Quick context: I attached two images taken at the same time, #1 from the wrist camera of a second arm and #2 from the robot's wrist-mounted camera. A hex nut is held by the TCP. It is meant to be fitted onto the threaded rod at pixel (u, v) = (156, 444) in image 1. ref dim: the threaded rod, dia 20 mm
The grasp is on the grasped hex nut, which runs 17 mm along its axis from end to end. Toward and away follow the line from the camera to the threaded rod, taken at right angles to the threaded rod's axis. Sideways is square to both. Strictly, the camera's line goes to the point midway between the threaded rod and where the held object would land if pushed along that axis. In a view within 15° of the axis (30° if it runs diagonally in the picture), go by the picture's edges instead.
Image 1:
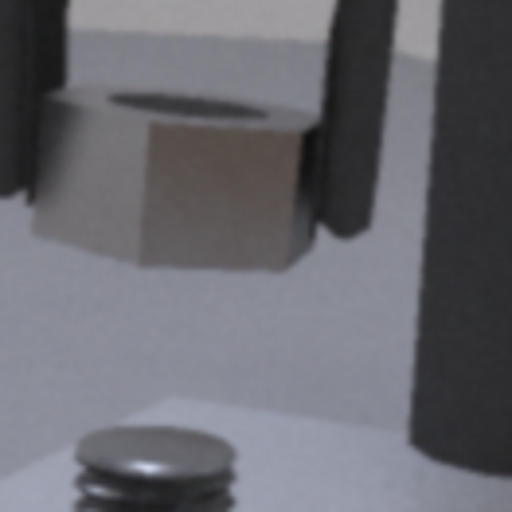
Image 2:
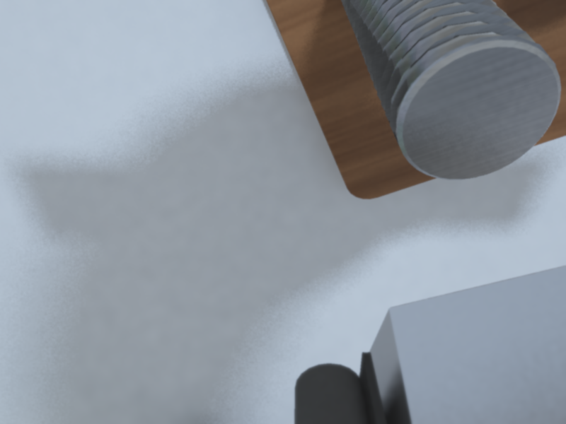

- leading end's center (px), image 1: [176, 243]
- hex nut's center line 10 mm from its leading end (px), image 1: [183, 163]
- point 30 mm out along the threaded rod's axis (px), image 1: [167, 192]
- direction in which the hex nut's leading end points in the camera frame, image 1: [-0.11, 0.94, 0.31]
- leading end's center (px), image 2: [500, 364]
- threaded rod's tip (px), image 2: [478, 120]
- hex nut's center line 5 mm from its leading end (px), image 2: [516, 406]
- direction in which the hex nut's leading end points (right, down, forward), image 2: [0.00, -0.67, 0.74]
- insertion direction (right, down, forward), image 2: [-0.05, -0.68, 0.73]
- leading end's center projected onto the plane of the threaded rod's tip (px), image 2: [447, 236]
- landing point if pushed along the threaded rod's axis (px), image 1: [169, 404]
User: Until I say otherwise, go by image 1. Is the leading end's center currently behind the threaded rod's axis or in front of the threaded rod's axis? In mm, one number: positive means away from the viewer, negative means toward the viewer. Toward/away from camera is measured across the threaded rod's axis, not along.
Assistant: +19.9
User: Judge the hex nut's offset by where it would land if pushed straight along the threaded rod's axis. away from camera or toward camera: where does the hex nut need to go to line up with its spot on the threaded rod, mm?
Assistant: toward camera, 19.9 mm
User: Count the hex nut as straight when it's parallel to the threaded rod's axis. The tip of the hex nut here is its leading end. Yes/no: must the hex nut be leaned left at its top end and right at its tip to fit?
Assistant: yes
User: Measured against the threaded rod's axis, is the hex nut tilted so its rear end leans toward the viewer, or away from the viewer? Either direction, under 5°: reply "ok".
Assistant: ok
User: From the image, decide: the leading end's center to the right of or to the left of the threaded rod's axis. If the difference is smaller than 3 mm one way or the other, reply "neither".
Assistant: neither
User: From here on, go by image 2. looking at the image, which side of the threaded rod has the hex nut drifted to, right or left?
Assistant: left
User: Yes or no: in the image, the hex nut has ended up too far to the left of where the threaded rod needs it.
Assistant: Yes
